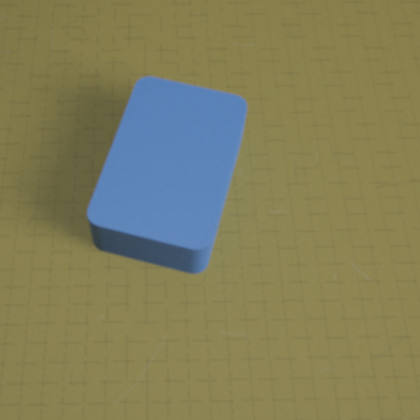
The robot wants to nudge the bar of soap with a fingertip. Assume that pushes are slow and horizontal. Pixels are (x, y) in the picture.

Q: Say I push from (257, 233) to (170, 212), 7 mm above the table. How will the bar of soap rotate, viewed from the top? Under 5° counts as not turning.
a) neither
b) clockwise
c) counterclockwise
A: b
